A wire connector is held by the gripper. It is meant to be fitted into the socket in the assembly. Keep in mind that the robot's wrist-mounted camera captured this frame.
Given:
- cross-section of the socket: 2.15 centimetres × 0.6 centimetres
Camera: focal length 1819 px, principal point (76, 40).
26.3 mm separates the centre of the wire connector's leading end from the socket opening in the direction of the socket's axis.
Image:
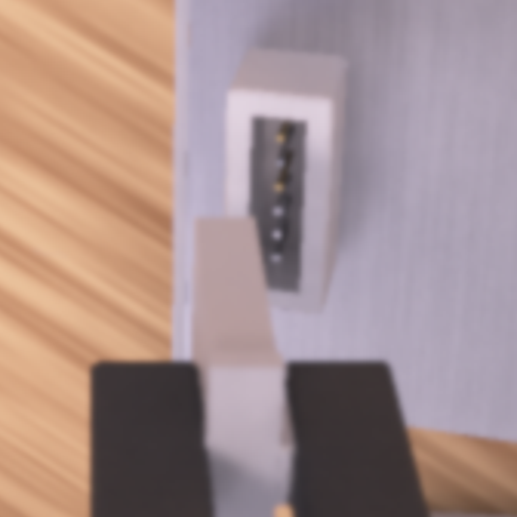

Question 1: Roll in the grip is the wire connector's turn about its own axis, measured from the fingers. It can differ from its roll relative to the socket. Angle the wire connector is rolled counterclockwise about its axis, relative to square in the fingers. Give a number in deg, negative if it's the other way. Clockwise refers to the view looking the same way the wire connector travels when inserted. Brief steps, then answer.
Across its leading end, its midline runs from (191, 310) to (249, 310)
Square in the fingers, that would run from (191, 310) to (249, 310)
So it's rolled about 0°
Answer: 0

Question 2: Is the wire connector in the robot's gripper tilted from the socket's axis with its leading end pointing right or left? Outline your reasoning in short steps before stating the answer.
Leading end at (220, 310)
20 mm back along its center line: (237, 443)
If it were straight, that would be at (175, 438)
The difference has a component of 60.1 px right
At about 11.86 px/mm, that's 60.1 / 11.86 = 5.1 mm
Its back end leans asin(5.1 / 20) = 15° that way, so its leading end points left
Answer: Left

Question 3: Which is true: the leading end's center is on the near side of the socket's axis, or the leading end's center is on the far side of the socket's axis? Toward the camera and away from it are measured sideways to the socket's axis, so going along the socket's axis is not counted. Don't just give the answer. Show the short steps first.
Leading end at (220, 310), socket at (276, 206)
Gap along the axis ≈ 26.3 mm
Pushed straight in, it lands at (267, 178)
Its miss has a component of 23.2 px to the near side
Scale that way ≈ 7.97 px/mm
Offset = 23.2 / 7.97 = 2.9 mm
Answer: Near side
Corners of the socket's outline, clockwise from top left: (250, 114), (307, 120), (300, 294), (246, 286)
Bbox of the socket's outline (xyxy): [246, 114, 307, 294]
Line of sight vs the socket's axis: 31 deg
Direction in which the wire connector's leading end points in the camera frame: [0.00, -0.43, 0.90]
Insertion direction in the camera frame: [0.26, -0.41, 0.87]
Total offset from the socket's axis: 3.5 mm
